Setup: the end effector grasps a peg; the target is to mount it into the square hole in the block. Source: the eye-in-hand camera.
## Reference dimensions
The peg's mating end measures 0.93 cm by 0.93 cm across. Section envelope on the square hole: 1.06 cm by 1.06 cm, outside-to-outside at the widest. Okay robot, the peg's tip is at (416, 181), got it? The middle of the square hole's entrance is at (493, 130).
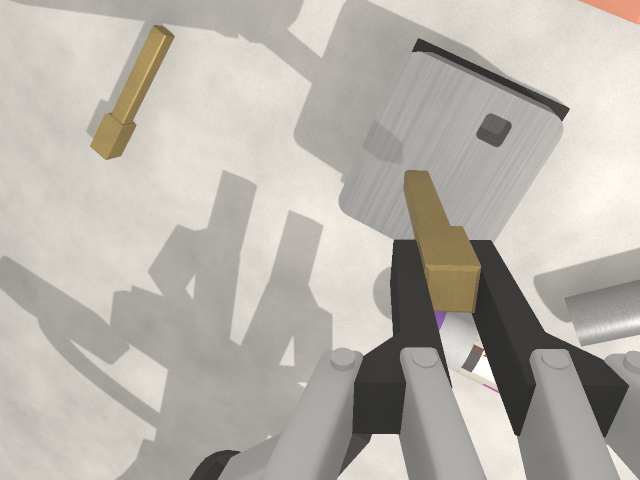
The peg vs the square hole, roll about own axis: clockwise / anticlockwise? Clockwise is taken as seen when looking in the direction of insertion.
Anticlockwise
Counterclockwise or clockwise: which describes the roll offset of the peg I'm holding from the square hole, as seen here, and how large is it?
Counterclockwise, 23°.
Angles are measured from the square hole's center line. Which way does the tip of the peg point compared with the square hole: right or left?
Left
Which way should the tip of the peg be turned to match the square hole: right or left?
Right
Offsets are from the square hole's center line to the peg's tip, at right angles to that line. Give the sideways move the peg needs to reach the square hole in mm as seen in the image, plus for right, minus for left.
+26.4 mm
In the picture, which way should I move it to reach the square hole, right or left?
right
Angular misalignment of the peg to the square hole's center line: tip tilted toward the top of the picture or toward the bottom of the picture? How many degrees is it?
5° up
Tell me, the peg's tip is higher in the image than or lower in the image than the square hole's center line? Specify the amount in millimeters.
18.6 mm lower
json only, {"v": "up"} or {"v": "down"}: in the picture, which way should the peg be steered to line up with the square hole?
{"v": "up"}
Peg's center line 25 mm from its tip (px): (423, 204)
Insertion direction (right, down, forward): [0.31, -0.33, 0.89]
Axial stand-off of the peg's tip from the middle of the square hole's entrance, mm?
Can't tell exactly when looking along the axis: roughly 5 to 27 mm. A side view would help.
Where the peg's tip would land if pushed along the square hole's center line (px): (421, 172)
